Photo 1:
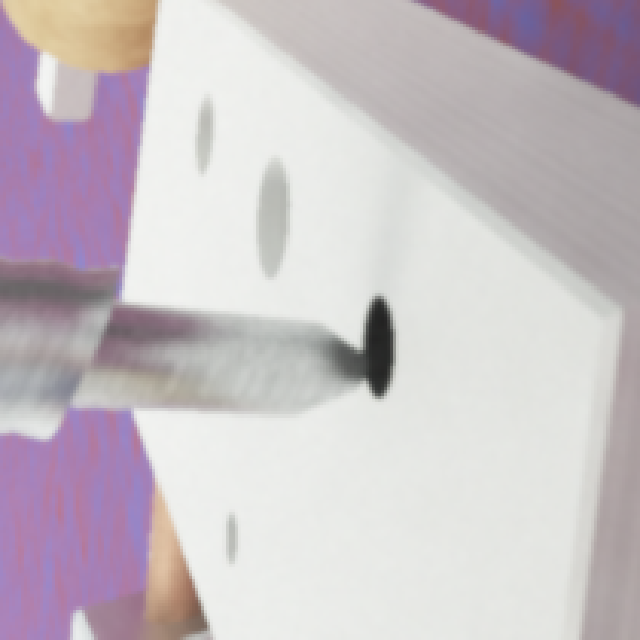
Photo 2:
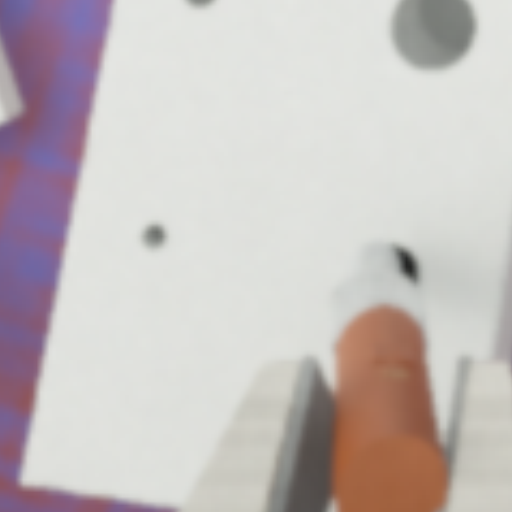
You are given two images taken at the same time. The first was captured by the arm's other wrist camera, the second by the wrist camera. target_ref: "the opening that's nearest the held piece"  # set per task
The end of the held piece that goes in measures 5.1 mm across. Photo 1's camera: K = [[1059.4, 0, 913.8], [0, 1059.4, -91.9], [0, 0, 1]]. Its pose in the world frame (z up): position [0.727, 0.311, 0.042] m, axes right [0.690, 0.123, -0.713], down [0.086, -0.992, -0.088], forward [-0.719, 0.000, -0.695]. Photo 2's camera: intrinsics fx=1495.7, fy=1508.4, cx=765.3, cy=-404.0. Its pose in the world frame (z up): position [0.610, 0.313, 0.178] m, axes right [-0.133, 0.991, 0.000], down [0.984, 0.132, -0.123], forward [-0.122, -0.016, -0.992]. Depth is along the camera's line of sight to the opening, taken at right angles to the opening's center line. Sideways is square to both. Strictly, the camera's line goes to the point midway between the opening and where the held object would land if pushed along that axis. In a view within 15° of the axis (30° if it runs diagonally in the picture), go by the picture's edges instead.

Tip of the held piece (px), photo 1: [359, 373]
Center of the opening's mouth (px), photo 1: [378, 346]
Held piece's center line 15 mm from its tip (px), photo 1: [52, 349]
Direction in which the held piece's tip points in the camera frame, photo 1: [0.69, 0.36, 0.63]
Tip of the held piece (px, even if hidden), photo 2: [372, 259]
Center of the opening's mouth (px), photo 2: [390, 274]
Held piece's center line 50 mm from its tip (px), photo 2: [389, 469]
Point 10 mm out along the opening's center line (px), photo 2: [364, 308]
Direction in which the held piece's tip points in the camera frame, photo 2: [-0.27, 0.13, 0.95]
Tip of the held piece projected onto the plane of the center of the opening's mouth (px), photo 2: [373, 258]
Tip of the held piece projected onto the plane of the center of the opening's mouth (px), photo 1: [366, 371]

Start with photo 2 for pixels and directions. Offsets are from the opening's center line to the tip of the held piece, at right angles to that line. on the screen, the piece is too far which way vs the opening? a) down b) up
b

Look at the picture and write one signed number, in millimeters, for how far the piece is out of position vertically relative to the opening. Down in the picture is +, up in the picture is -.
-2 mm

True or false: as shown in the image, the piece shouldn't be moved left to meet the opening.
True

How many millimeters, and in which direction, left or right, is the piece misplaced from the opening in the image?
2 mm, left
